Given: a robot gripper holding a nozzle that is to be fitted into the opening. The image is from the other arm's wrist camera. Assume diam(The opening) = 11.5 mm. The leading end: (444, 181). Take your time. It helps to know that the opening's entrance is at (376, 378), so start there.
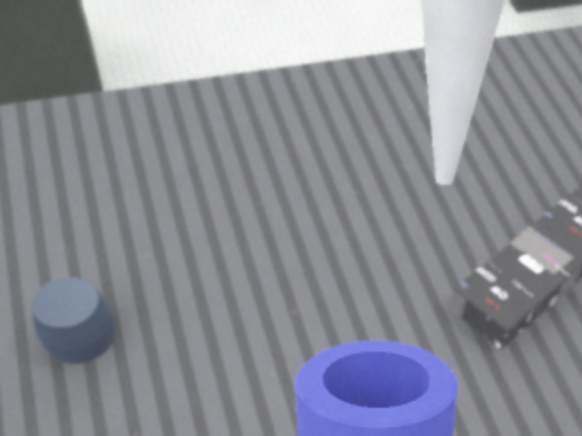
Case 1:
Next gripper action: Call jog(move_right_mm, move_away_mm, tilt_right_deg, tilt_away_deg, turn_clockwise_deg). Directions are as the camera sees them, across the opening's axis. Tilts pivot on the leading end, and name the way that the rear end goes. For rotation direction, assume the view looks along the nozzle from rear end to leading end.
jog(-6.4, -18.2, -2, 6, 0)
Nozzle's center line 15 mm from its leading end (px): (458, 40)
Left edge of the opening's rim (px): (323, 375)
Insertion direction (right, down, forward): [-0.02, 0.83, 0.55]
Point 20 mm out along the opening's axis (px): (380, 192)
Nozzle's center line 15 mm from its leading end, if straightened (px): (453, 37)
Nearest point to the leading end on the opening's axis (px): (379, 237)
